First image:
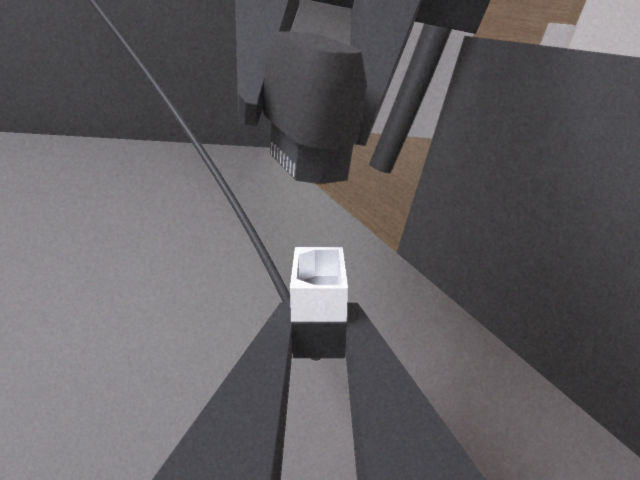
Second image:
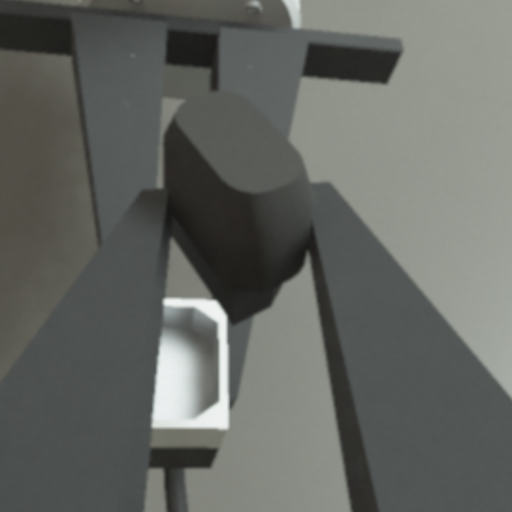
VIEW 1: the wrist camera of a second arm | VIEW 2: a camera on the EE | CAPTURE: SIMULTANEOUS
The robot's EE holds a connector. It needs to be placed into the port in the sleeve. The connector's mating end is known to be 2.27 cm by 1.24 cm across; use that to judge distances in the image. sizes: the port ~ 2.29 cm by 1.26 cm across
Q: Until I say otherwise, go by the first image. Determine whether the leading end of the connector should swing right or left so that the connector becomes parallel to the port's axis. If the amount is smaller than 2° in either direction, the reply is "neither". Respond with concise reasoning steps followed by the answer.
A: Leading end at [304, 164]
20 mm back along its center line: [311, 83]
If it were straight, that would be at [303, 80]
The difference has a component of 8.9 px right
At about 4.31 px/mm, that's 8.9 / 4.31 = 2.1 mm
Its back end leans asin(2.1 / 20) = 6° that way, so its leading end points left
Answer: right
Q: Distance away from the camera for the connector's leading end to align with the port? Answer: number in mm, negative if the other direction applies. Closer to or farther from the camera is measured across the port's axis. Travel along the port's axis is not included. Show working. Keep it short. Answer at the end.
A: The first image: leading end at [304, 164], port at [318, 265]
The second image: leading end at [230, 263], port at [188, 360]
Let g be the gap along the axis, d the offset away from the first image's camera, and s the offset to the right in the first image
s ≈ -3.8 mm
In the first image it looks 25.7 mm out along the axis: 0.89 g + 0.46 d + 0.01 s = 25.7
In the second image it looks 16.8 mm out along the axis: 0.41 g - 0.88 d - 0.23 s = 16.8
Solving: g = 30.8 mm, d = -3.7 mm
Answer: 3.7
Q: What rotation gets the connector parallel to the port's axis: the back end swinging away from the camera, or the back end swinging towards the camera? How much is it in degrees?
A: away, 10°
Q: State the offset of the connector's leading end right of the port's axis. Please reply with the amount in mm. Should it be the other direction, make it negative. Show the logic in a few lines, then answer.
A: Leading end at [304, 164], port at [318, 265]
Gap along the axis ≈ 30.9 mm
Pushed straight in, it lands at [305, 271]
Its miss has a component of 13.1 px left
Scale that way ≈ 3.44 px/mm
Offset = 13.1 / 3.44 = 3.8 mm
Answer: -3.8
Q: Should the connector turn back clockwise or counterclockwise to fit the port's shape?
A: clockwise
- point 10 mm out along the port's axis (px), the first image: [318, 234]
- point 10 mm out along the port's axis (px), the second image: [194, 337]
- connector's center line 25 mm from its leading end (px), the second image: [236, 156]
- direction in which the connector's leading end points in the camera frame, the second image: [-0.07, 0.82, 0.57]
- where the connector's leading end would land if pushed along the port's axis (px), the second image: [207, 341]
